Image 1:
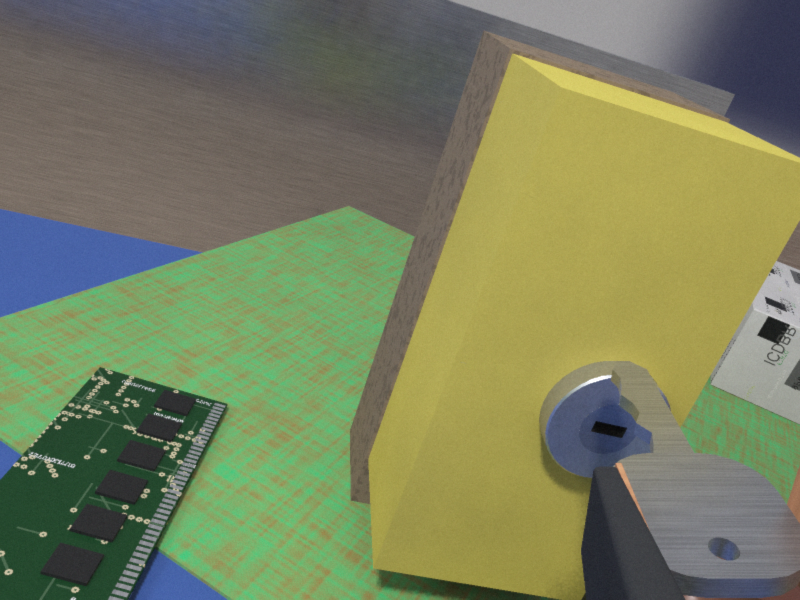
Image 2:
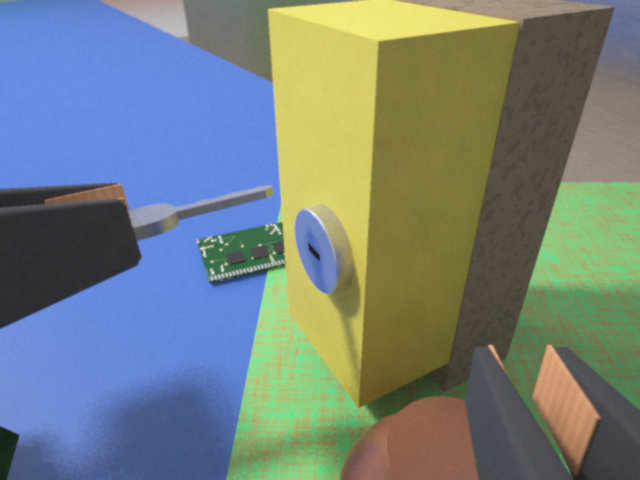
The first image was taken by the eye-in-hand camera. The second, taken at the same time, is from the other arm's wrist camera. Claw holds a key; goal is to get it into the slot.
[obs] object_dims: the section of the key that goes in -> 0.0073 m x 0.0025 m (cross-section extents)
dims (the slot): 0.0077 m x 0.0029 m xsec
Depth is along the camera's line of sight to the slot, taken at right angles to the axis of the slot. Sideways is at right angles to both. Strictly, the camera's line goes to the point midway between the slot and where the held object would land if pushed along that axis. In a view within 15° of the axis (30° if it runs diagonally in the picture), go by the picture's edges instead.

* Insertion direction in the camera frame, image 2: [0.87, -0.28, 0.40]
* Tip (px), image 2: (272,189)
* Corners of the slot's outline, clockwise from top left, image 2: (308,242), (320,254), (320,262), (308,249)
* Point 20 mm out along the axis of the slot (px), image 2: (254,272)
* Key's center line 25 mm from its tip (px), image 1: (665,449)
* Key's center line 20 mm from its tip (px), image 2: (204,206)
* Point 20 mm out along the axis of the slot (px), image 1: (643,492)
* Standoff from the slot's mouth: 8.6 mm
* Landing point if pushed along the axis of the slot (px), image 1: (607,343)
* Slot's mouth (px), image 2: (314,252)
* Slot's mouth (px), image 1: (608,429)

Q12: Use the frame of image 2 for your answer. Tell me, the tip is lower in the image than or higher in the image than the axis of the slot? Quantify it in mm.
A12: 21.7 mm higher

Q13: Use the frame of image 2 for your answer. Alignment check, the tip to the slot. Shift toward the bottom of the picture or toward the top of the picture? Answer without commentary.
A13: Down
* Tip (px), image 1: (622,366)

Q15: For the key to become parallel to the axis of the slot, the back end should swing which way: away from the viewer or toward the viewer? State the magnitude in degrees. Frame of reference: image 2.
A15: 4° toward

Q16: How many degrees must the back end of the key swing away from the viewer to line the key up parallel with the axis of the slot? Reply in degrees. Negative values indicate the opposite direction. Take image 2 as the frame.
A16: -4
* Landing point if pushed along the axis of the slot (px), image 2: (298,183)

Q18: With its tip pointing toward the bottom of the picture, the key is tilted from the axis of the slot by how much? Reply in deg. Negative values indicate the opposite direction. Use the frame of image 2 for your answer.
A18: 1

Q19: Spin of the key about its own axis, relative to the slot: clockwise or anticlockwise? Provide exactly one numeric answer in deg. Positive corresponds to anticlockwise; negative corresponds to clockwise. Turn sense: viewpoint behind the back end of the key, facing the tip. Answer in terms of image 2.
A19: 17

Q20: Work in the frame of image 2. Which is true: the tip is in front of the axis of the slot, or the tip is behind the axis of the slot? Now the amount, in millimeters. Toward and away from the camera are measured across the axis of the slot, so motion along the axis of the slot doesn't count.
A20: 3.3 mm in front
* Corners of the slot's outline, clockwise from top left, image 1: (595,420), (627,427), (621,438), (590,431)
